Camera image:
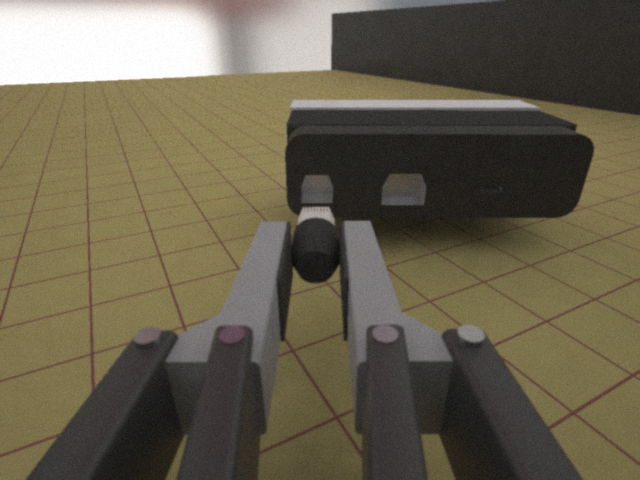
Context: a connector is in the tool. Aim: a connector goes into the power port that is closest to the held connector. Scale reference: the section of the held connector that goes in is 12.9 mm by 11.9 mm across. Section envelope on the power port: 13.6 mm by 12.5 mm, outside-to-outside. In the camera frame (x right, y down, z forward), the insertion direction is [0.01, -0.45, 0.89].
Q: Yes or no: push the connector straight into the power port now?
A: Yes. It's lined up and straight, so push it straight in.
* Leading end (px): (316, 222)
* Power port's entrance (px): (317, 189)
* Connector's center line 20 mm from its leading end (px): (315, 249)
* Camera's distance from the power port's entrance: 17.6 cm
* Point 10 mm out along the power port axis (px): (316, 197)
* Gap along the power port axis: 33.7 mm
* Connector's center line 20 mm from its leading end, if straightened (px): (315, 249)
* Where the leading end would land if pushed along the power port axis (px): (317, 189)
